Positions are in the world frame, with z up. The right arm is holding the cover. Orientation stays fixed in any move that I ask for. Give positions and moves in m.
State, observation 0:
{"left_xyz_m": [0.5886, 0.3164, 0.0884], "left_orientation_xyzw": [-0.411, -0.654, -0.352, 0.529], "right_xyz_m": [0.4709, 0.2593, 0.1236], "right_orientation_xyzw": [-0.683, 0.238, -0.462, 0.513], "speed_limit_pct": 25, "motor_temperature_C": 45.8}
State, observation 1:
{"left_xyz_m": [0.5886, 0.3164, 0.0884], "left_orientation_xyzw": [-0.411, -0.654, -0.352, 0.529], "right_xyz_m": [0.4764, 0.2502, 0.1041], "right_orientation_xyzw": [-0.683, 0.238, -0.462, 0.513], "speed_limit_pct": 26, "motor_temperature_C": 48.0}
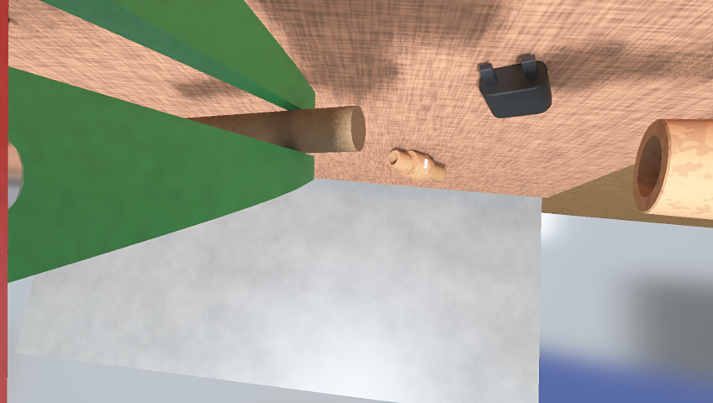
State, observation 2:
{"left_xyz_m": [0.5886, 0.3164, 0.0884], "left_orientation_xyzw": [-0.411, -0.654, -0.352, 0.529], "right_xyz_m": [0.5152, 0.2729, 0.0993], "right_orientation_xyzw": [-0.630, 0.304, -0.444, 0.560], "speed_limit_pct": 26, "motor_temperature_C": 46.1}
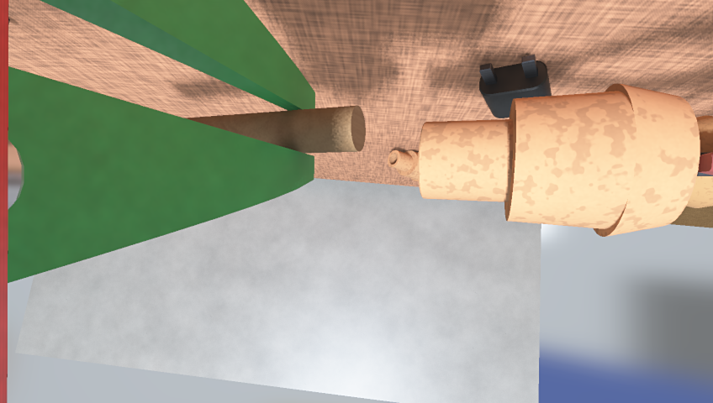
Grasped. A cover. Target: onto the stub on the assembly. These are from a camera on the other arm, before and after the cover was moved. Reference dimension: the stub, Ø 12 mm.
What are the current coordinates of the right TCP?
[0.5152, 0.2729, 0.0993]

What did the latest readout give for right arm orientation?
[-0.630, 0.304, -0.444, 0.560]

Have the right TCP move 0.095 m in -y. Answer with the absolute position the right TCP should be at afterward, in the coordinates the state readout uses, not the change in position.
[0.5152, 0.1779, 0.0993]
